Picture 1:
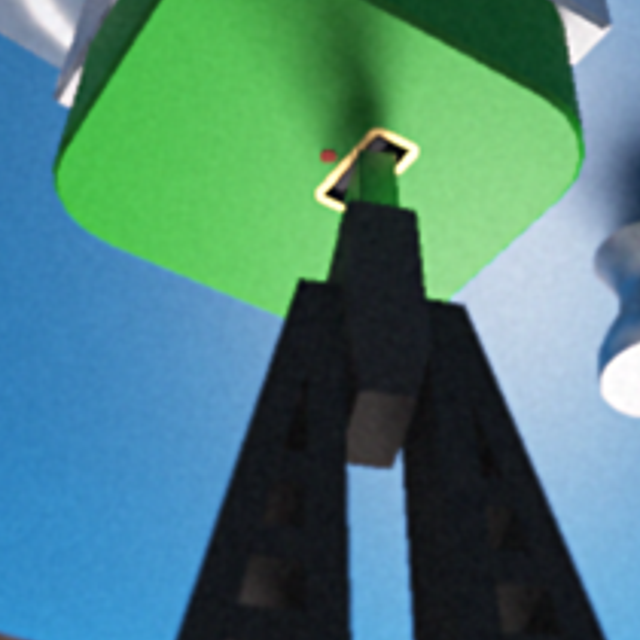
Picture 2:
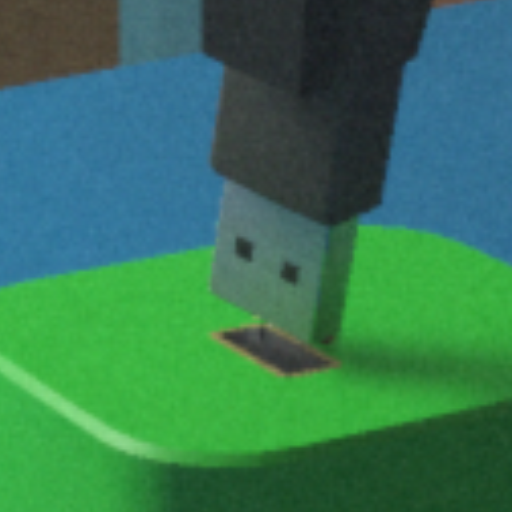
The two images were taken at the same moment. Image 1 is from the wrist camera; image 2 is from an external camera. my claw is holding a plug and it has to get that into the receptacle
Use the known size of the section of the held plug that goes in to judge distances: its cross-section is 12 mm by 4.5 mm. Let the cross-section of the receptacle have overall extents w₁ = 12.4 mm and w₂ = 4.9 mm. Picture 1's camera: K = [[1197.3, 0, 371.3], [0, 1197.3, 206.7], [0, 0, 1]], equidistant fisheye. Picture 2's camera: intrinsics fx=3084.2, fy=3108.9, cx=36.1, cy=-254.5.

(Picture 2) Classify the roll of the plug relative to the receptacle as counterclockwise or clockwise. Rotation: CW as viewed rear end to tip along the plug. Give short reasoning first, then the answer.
Across its tip, its midline runs from (222, 285) to (326, 340)
Matched to the receptacle, that would run from (240, 281) to (307, 345)
So it's rolled about 21° counterclockwise
Answer: counterclockwise

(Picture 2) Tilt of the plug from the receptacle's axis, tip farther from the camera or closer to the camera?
farther

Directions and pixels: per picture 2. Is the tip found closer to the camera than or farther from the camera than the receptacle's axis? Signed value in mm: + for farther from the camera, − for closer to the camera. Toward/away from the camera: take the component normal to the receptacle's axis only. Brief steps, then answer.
Picture 2: tip at (273, 312), receptacle at (274, 350)
Picture 1: tip at (365, 193), receptacle at (366, 173)
Let g be the gap along the axis, d the offset away from picture 2's camera, and s the offset to the right in picture 2
s ≈ 0.0 mm
In picture 2 it looks 3.2 mm out along the axis: 0.94 g + 0.33 d = 3.2
In picture 1 it looks 0.0 mm across the axis (right is positive): -0.88 d - 0.47 s = 0.0
Solving: g = 3.4 mm, d = 0.0 mm
Answer: 0.0

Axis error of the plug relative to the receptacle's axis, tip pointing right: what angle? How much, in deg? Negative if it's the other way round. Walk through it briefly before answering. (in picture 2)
Tip at (273, 312)
10 mm back along its center line: (290, 210)
If it were straight, that would be at (271, 203)
The difference has a component of 18.8 px right
At about 11.37 px/mm, that's 18.8 / 11.37 = 1.7 mm
Its rear end leans asin(1.7 / 10) = 10° that way, so its tip points left
Answer: -10
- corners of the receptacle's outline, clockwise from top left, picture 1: (377, 132), (412, 150), (355, 211), (320, 195)
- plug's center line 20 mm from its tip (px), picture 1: (370, 301)
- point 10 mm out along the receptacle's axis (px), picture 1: (363, 235)
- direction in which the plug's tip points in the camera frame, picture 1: [-0.03, -0.56, 0.83]
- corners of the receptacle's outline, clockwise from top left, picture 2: (216, 335), (262, 325), (334, 365), (286, 375)
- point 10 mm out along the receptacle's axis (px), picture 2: (272, 240)
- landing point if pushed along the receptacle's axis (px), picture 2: (274, 350)
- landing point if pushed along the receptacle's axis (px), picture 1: (366, 173)
